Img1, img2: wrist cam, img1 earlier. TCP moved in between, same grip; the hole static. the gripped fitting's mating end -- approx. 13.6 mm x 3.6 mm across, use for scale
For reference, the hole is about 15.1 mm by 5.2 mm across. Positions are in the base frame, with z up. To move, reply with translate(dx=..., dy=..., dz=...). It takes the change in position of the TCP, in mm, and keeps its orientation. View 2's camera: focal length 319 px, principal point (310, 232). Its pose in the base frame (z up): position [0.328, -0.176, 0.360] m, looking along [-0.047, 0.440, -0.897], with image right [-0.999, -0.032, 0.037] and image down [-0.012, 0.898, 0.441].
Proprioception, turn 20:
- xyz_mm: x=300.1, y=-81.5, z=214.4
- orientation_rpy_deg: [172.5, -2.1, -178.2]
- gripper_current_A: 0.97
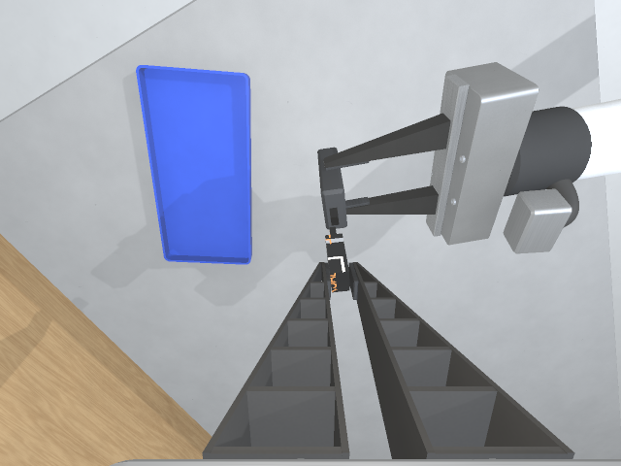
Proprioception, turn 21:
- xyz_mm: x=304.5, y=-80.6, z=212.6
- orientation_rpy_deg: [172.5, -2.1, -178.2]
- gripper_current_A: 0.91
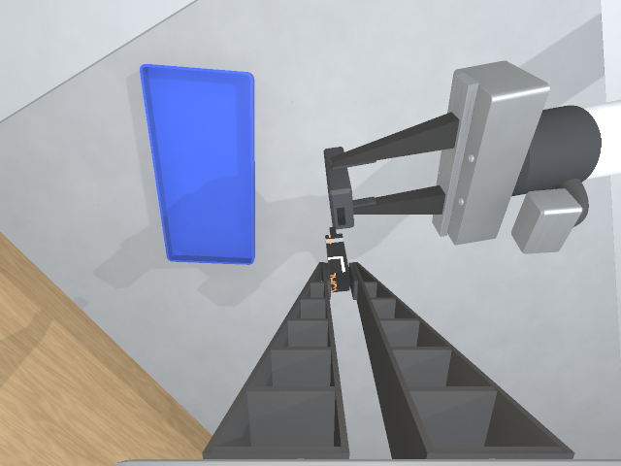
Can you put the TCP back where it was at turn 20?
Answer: translate(dx=-4.4, dy=-0.9, dz=1.8)

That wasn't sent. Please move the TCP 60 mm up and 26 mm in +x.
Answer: translate(dx=26.0, dy=0.0, dz=60.0)
